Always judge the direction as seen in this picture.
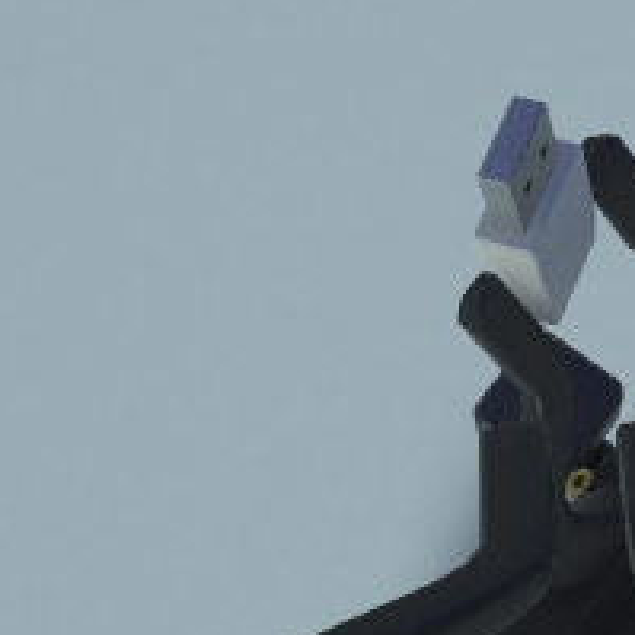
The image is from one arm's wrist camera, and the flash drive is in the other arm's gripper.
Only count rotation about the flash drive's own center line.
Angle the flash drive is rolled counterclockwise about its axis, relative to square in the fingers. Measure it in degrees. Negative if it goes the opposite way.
15
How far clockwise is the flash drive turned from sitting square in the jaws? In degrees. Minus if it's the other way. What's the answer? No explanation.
-15
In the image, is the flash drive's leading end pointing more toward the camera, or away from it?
toward
